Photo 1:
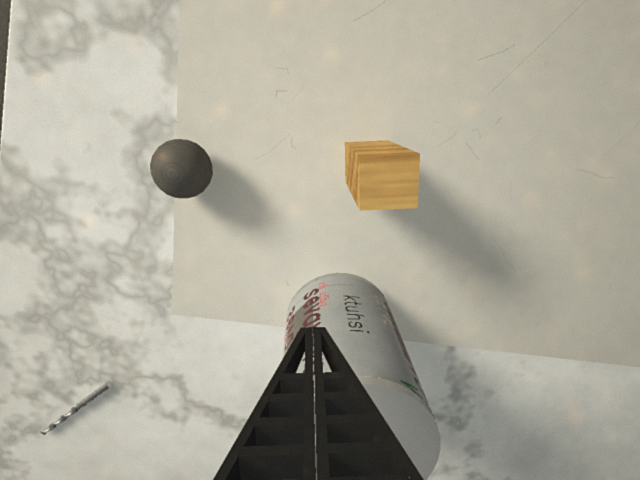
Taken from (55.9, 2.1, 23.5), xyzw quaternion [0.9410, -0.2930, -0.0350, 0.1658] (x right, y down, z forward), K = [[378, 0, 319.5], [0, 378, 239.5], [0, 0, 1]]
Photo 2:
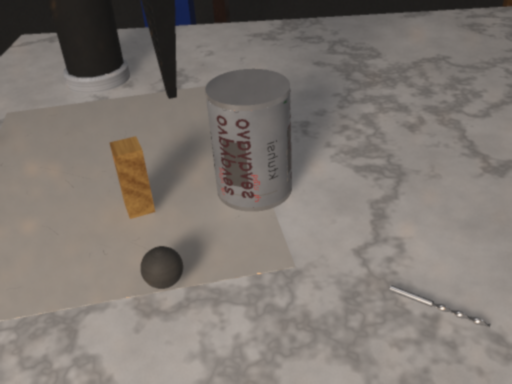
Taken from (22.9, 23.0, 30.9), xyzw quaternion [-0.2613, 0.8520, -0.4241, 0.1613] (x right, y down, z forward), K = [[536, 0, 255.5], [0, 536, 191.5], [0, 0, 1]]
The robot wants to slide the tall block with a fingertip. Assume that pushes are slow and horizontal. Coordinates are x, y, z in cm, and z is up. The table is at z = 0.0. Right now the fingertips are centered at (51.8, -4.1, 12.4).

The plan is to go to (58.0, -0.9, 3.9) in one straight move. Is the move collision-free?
No
